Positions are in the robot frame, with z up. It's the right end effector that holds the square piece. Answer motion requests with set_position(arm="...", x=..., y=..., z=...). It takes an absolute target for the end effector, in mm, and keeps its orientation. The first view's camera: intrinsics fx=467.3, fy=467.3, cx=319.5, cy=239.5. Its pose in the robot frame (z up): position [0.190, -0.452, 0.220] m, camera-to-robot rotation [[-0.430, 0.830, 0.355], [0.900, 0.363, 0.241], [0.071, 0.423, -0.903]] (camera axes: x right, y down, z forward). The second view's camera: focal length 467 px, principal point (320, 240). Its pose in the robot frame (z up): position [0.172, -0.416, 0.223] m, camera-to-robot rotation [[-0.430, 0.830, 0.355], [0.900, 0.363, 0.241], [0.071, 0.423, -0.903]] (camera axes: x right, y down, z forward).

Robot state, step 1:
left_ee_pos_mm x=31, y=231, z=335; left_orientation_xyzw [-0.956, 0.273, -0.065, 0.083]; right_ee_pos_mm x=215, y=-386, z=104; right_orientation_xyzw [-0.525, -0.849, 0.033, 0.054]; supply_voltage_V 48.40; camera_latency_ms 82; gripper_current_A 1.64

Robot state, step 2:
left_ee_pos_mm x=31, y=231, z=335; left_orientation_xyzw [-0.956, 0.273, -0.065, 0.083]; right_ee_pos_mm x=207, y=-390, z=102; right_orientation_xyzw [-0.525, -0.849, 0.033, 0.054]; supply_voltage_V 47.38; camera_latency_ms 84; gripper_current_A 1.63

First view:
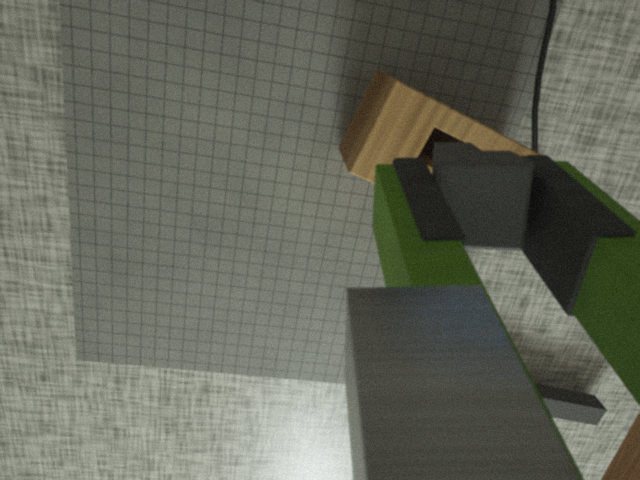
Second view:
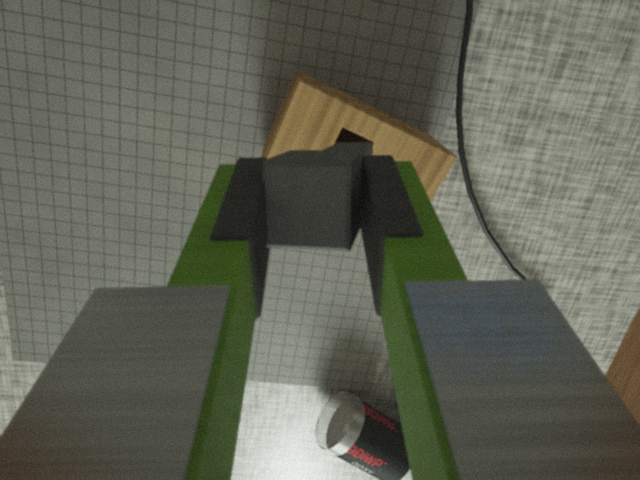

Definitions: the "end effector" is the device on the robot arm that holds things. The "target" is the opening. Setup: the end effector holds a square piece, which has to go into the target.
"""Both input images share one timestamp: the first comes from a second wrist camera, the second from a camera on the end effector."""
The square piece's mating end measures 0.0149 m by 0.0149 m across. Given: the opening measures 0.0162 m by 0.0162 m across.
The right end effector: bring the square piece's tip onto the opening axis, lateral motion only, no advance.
set_position(arm="right", x=207, y=-390, z=102)

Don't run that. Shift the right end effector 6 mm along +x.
set_position(arm="right", x=213, y=-390, z=102)

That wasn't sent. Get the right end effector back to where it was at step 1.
set_position(arm="right", x=215, y=-386, z=104)
